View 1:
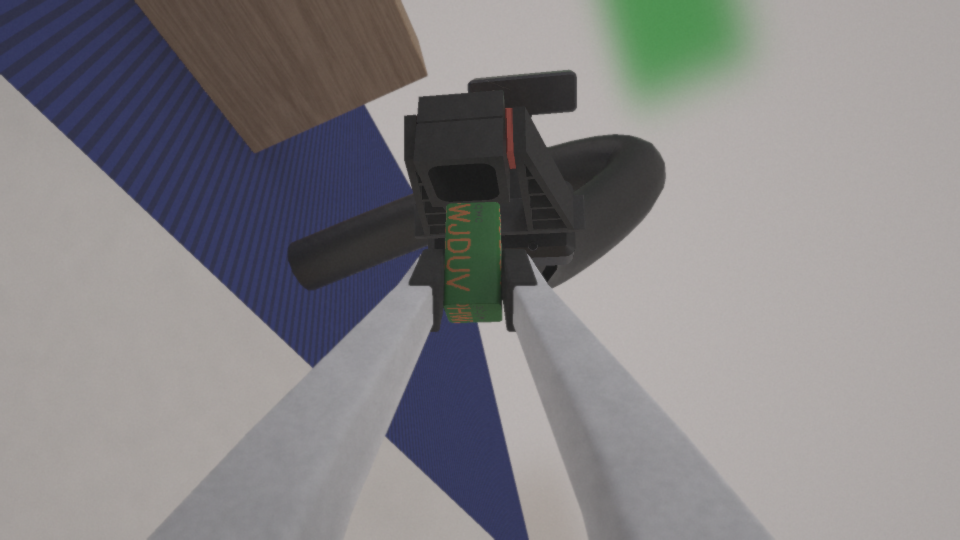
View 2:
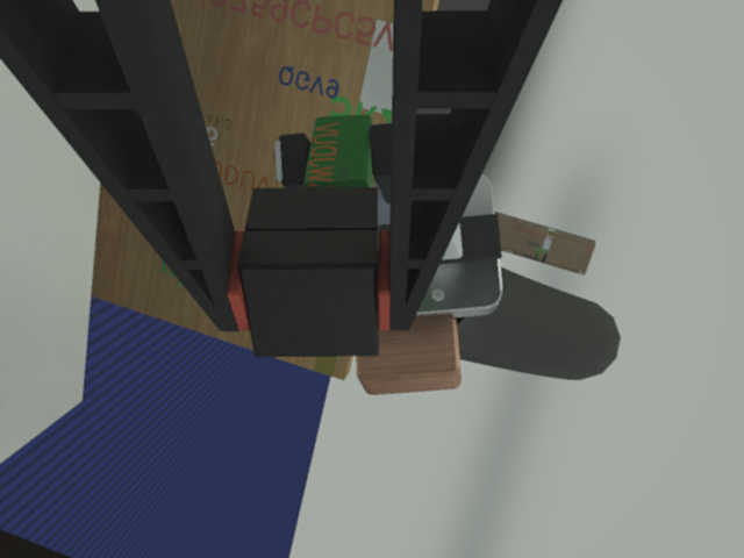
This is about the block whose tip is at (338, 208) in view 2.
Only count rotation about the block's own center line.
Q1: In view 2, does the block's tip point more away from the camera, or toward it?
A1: Toward
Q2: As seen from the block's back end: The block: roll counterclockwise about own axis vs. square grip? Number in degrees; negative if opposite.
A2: 4
